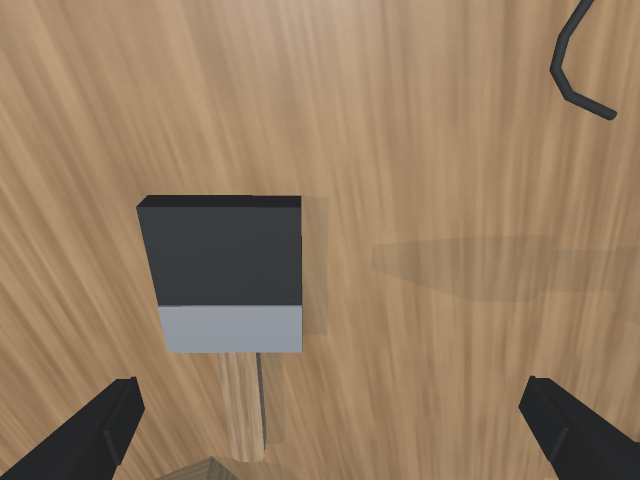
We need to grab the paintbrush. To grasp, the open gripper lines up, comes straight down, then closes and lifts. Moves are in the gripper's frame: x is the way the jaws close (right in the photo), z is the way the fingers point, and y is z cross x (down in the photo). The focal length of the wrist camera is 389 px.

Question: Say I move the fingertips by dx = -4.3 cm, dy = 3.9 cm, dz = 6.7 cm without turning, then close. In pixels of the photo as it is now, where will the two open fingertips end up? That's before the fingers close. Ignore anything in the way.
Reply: (118, 331) and (334, 331)

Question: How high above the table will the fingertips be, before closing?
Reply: 1.0 cm

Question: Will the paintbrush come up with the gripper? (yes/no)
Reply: yes
